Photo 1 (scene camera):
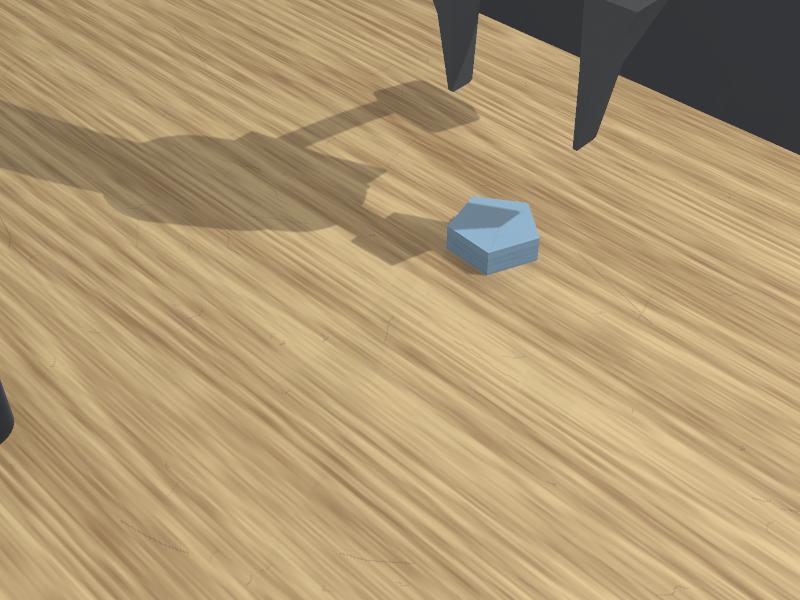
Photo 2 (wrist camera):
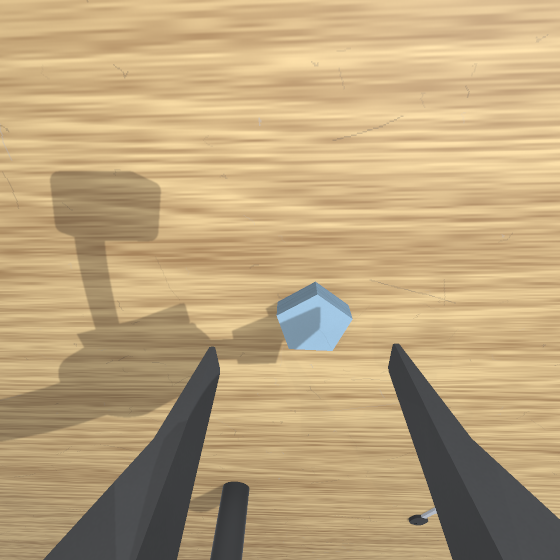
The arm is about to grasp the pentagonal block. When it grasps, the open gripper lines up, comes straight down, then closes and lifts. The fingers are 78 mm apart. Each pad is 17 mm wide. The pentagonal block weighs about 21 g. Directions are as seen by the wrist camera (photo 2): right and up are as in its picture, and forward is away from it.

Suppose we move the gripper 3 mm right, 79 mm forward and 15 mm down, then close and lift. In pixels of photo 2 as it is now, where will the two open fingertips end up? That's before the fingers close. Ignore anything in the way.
[245, 349] and [352, 347]

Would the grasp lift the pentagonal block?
No.
